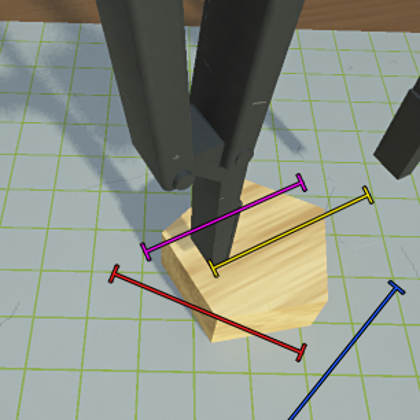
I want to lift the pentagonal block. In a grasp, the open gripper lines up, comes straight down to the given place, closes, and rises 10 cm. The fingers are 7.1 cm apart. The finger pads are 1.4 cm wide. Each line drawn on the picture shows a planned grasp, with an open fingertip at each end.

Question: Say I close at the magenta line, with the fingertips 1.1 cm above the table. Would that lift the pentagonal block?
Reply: Yes.
